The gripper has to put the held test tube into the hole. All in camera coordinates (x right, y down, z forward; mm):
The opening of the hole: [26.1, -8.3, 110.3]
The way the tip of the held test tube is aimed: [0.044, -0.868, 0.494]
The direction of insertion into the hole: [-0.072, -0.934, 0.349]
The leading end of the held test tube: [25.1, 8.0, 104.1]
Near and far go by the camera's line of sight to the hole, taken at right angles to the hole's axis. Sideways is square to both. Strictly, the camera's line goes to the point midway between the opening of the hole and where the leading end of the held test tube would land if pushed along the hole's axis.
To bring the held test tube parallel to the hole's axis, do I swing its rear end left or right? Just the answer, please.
Right

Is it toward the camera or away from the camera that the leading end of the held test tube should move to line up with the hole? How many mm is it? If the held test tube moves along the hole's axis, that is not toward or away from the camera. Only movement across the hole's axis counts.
1 mm away

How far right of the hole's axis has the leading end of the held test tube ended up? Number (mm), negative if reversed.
-2

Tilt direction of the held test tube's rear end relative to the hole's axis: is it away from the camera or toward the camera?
Toward
